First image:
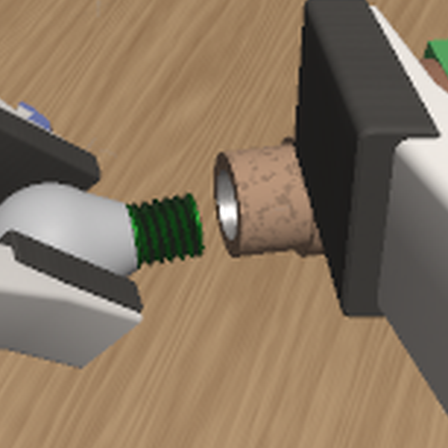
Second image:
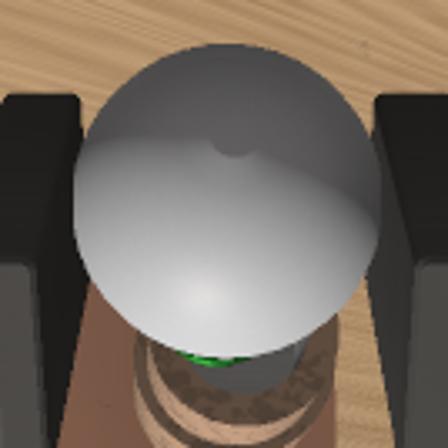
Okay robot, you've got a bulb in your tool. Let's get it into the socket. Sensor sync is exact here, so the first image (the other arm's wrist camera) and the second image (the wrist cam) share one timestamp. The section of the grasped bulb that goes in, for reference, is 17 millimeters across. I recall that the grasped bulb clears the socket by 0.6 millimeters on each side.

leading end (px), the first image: (196, 224)
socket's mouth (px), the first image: (226, 204)
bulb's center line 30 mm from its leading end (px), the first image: (78, 246)
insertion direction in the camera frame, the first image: [0.98, -0.09, 0.15]
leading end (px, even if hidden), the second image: (215, 307)
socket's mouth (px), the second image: (244, 329)
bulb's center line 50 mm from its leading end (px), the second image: (232, 151)
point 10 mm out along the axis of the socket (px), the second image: (250, 312)
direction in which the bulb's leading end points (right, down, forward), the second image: [-0.05, 0.39, 0.92]
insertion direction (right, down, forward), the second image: [-0.07, 0.32, 0.95]
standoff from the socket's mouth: 8.9 mm
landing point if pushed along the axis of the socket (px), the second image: (212, 323)
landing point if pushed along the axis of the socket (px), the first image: (230, 220)
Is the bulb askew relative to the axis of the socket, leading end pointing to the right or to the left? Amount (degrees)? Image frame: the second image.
right, 1°
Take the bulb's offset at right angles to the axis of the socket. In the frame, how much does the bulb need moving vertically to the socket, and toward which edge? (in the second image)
0.8 mm, toward the bottom edge
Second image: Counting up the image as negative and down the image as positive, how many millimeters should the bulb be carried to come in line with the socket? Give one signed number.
+0.8 mm
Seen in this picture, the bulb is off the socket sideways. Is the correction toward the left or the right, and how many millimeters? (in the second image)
Toward the right, 4.5 mm
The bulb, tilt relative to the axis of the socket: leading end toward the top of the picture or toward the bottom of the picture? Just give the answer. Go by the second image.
down
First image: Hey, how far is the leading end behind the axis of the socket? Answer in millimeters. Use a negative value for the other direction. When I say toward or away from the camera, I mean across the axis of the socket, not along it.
-2.2
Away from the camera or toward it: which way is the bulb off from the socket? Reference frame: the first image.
toward
